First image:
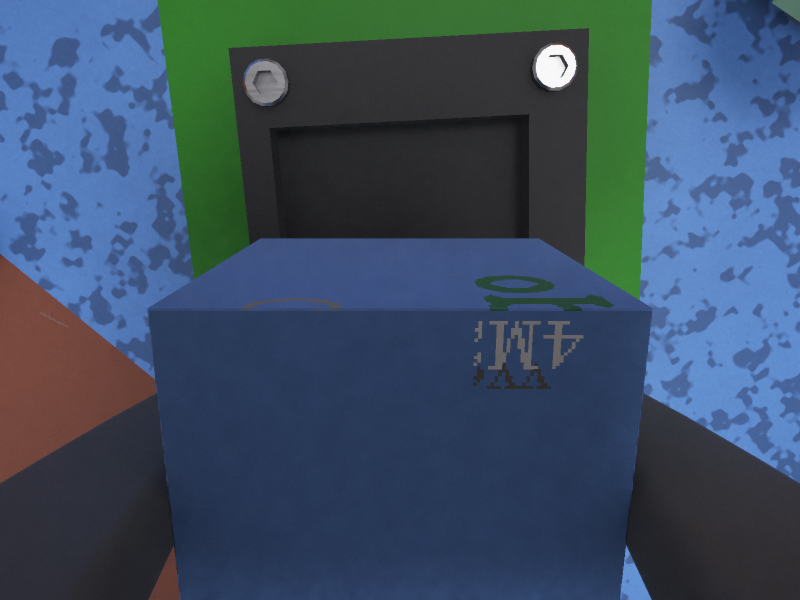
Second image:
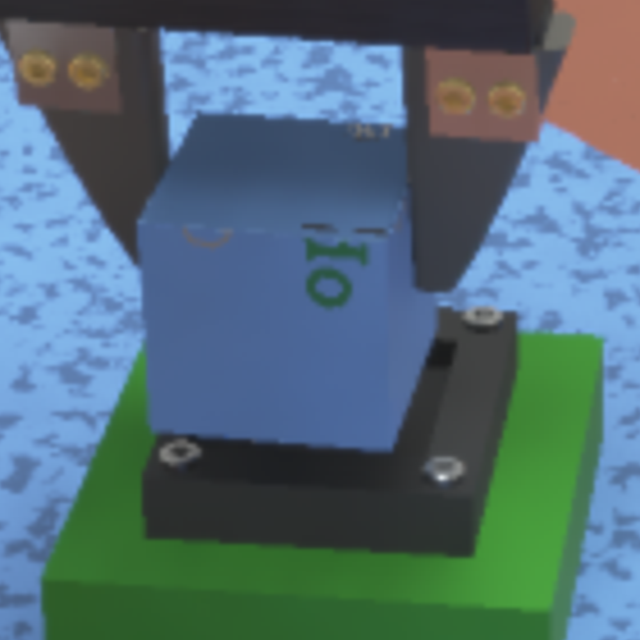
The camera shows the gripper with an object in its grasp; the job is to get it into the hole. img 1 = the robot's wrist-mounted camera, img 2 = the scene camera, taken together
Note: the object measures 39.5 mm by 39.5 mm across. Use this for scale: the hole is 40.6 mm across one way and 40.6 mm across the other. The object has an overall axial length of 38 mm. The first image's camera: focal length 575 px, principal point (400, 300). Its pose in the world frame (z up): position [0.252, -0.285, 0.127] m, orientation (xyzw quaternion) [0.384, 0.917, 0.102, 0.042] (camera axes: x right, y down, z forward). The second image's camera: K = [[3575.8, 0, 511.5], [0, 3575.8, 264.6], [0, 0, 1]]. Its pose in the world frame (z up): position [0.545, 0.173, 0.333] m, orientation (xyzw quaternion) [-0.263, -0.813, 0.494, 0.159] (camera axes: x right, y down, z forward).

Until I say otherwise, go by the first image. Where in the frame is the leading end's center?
(399, 368)
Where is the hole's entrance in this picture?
(405, 250)
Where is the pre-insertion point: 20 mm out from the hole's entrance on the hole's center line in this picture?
(406, 270)
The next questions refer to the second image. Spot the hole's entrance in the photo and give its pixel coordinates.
(325, 390)
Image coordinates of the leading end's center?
(296, 379)
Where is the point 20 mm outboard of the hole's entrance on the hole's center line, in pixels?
(322, 286)
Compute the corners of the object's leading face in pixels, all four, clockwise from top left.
(208, 310), (436, 329), (391, 452), (150, 431)
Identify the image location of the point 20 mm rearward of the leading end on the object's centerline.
(292, 273)
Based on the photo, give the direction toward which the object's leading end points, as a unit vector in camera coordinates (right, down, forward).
[0.01, 0.87, 0.49]
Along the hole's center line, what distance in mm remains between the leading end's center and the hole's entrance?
11.2 mm
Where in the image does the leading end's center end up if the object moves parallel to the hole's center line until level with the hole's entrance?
(298, 438)
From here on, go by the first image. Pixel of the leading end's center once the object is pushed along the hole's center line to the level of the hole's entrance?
(399, 346)
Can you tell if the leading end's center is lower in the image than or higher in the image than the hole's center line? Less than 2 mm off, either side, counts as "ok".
lower
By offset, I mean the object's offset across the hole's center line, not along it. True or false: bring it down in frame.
False
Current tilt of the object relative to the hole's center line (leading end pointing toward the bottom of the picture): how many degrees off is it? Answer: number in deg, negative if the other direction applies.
-1.7
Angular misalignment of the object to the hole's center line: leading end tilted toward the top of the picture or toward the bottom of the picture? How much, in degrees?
1.7° up
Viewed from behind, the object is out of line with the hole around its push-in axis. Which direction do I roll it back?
Counterclockwise
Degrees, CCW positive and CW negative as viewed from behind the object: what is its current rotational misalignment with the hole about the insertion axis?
-2.9°
